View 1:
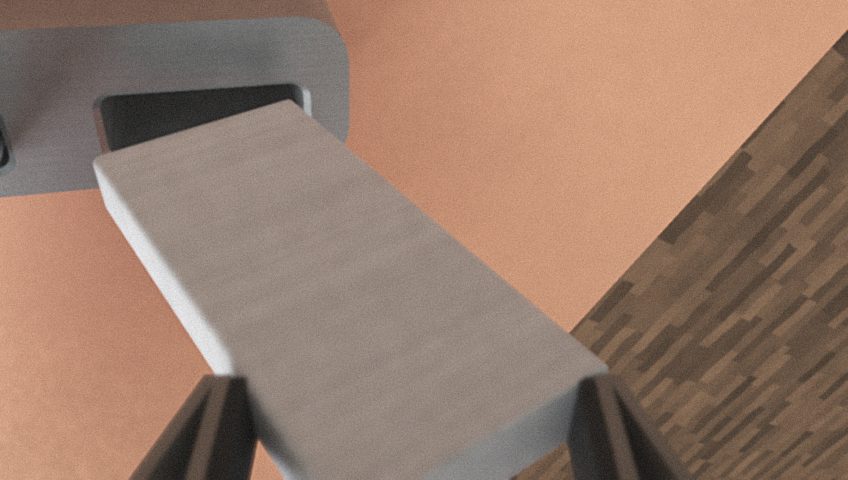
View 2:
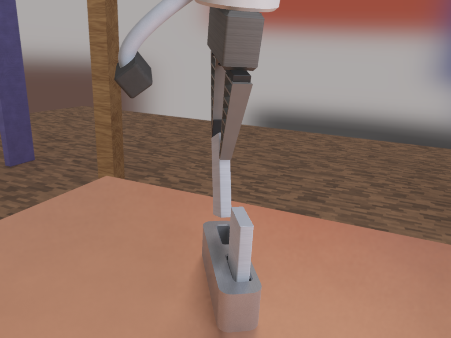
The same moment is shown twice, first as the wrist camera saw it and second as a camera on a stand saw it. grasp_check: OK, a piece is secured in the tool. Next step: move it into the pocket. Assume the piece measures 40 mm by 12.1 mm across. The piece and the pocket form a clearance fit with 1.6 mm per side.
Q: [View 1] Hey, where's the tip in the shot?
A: (203, 152)
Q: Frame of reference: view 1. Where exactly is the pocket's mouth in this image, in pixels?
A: (207, 123)
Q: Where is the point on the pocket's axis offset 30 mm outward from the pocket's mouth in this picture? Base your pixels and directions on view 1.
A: (214, 199)
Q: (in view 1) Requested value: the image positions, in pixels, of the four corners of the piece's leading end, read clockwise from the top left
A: (90, 157), (292, 97), (297, 148), (107, 212)
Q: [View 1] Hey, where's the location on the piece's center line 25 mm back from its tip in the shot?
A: (260, 216)
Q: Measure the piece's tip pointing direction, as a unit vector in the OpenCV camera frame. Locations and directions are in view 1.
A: [-0.58, -0.51, 0.63]
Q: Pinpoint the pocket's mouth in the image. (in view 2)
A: (226, 233)
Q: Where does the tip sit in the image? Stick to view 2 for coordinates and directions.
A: (222, 215)
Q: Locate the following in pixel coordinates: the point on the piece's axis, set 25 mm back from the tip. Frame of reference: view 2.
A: (221, 192)
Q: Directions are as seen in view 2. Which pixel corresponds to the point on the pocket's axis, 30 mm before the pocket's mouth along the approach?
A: (227, 208)
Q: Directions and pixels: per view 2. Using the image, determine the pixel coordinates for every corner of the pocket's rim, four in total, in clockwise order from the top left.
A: (216, 224), (229, 224), (237, 243), (222, 244)
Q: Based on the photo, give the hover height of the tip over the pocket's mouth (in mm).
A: 22.3 mm
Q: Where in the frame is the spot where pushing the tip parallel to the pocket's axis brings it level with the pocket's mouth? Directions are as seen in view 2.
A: (221, 234)
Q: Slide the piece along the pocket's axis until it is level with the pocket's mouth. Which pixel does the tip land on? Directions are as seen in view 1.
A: (199, 99)
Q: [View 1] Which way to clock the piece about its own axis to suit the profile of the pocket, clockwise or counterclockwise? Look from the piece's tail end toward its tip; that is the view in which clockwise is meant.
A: clockwise
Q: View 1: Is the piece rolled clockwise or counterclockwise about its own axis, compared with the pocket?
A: counterclockwise
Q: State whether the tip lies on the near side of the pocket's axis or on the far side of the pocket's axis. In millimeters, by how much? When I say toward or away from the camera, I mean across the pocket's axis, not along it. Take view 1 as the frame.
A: near side, 5.8 mm
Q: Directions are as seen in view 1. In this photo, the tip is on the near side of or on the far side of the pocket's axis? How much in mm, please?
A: near side, 5.8 mm
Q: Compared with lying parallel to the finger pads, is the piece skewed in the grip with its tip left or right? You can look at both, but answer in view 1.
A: left
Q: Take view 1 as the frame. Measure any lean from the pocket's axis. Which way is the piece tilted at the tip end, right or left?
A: Left
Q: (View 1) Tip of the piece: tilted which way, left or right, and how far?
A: 21° to the left
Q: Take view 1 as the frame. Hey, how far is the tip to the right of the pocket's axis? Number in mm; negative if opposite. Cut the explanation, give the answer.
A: -1.4
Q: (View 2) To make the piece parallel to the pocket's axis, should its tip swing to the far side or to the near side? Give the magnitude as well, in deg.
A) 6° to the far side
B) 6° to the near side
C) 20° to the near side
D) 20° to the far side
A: D
